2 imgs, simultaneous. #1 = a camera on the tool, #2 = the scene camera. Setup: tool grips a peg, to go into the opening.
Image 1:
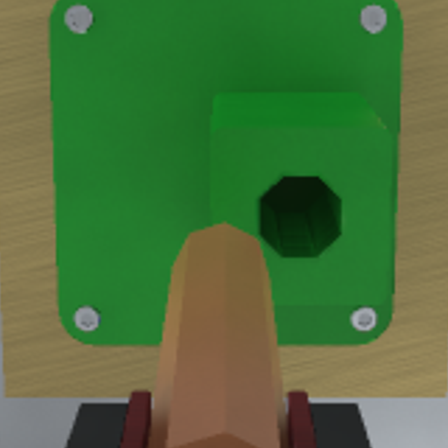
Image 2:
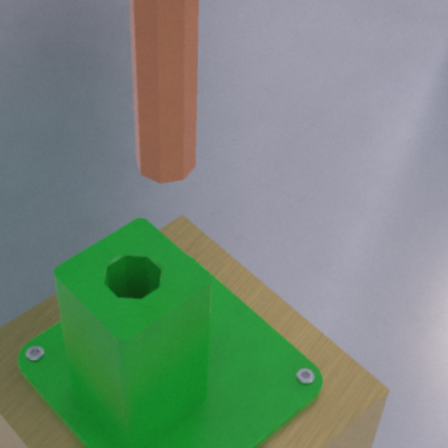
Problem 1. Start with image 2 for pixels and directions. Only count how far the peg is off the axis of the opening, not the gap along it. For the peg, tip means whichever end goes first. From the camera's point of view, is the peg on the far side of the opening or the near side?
The far side
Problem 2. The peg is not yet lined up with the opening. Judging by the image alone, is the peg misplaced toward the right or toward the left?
Toward the right
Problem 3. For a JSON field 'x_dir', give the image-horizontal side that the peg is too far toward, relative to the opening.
right
